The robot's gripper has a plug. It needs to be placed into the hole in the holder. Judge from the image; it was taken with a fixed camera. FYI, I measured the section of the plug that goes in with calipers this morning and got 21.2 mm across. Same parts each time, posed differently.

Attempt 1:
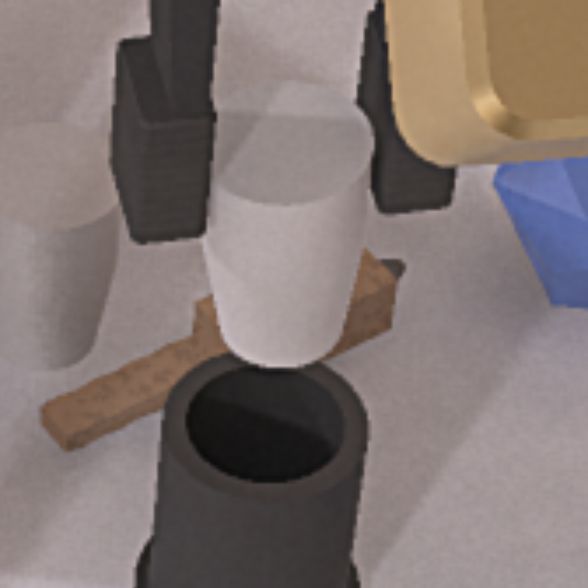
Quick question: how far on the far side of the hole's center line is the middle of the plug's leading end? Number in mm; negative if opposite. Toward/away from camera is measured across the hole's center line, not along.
-2

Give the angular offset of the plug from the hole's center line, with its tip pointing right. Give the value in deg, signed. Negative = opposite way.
4
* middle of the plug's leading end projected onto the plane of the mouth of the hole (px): (268, 434)

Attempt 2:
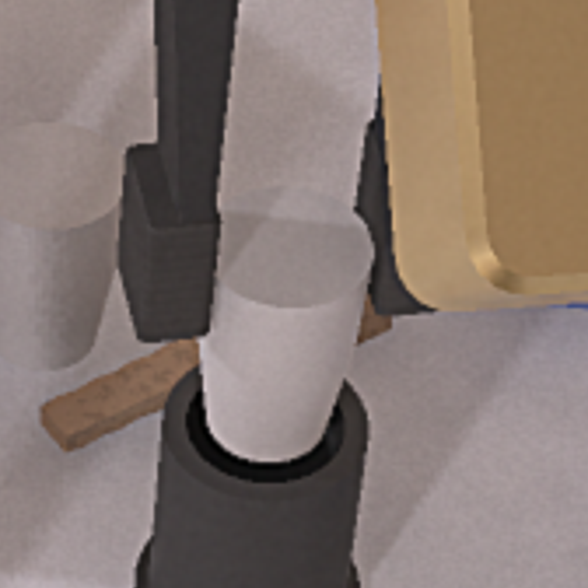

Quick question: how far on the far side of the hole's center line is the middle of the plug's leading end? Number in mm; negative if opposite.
0

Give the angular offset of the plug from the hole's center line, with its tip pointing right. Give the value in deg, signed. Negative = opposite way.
-1
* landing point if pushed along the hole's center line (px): (265, 423)

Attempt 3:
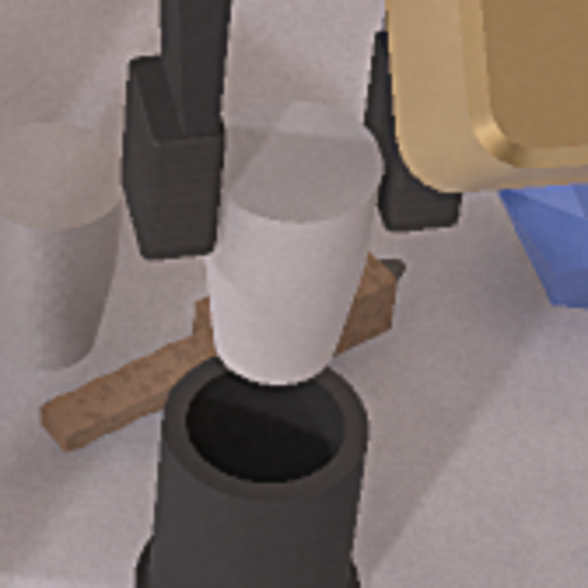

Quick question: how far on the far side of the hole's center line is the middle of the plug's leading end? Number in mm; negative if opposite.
0

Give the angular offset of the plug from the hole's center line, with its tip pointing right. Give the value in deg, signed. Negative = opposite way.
0
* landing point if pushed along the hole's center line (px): (265, 423)

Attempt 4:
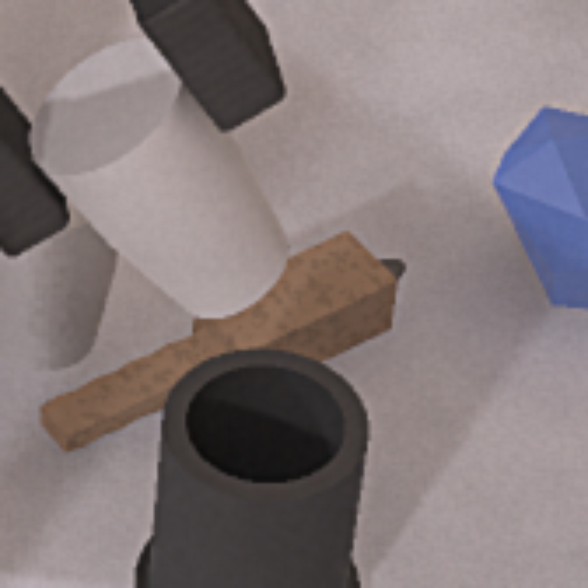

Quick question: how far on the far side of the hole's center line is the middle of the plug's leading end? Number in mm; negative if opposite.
-2

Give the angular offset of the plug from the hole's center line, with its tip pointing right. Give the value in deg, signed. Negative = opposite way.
33
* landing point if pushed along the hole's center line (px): (218, 430)

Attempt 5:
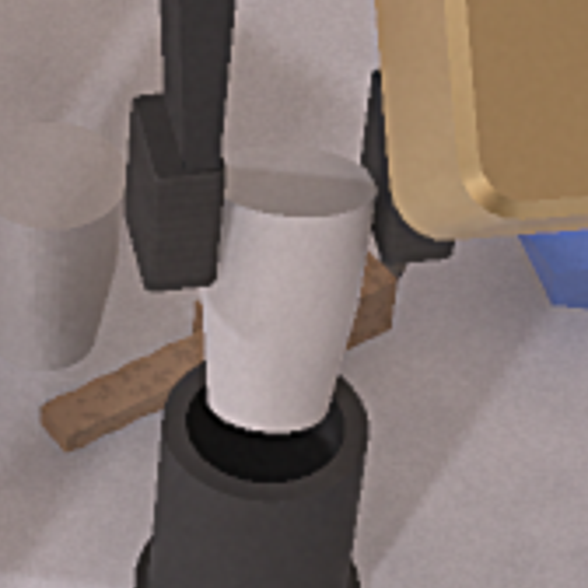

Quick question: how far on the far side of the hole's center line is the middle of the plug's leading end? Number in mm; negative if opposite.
0
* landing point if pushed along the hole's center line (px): (265, 423)
